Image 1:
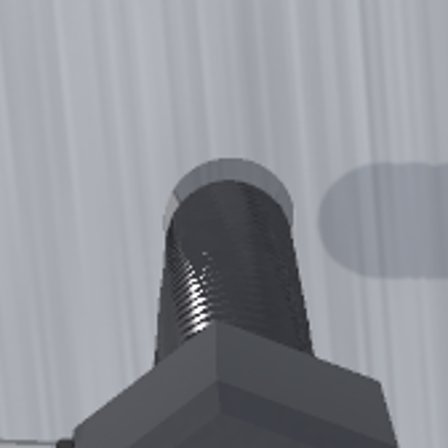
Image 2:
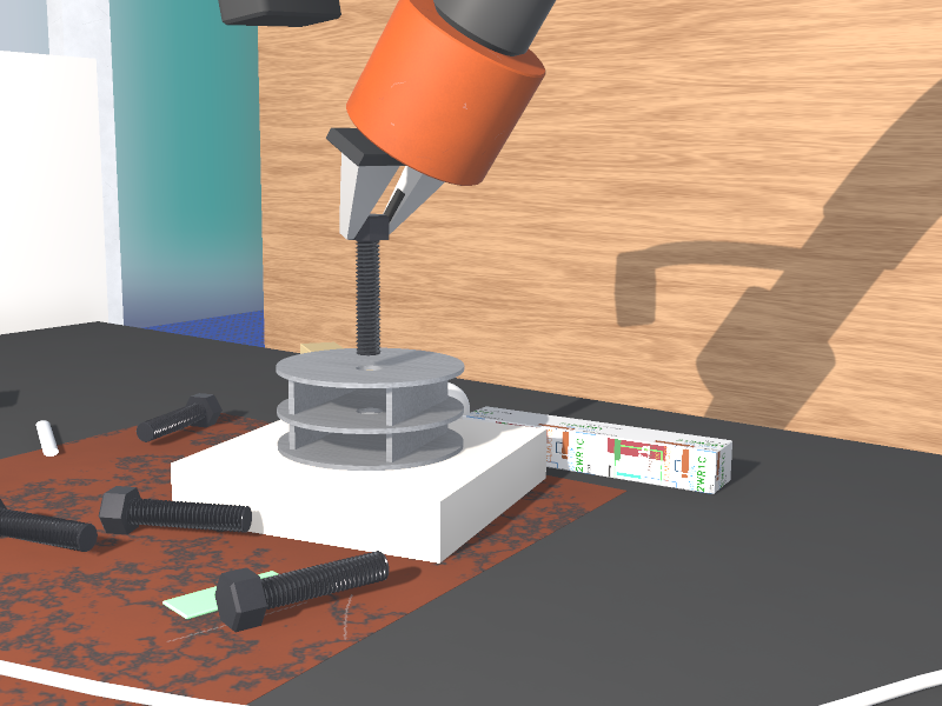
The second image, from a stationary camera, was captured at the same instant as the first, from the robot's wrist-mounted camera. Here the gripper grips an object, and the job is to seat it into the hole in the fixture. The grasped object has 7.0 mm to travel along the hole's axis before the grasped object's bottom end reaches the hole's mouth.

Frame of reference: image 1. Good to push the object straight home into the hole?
Yes. It's lined up and straight, so push it straight in.
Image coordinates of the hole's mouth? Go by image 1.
[229, 222]
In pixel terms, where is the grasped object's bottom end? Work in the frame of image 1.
[228, 239]
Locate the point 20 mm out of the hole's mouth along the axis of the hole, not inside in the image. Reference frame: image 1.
[233, 284]
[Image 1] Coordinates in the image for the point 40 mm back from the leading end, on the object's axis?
[236, 400]
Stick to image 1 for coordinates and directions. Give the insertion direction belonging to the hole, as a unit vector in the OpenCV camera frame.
[-0.08, -0.14, 0.99]
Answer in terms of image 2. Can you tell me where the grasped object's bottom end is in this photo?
[368, 353]
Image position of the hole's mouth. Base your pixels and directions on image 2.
[369, 368]
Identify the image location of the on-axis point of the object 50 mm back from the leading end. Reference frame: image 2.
[367, 247]
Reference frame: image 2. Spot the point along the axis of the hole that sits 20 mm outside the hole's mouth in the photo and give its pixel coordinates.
[369, 326]
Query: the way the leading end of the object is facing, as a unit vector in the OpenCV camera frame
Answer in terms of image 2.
[-0.01, 0.98, 0.18]
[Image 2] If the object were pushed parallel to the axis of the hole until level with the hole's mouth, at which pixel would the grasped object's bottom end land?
[368, 368]
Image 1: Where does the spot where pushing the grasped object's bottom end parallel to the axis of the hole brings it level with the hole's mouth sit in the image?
[227, 219]
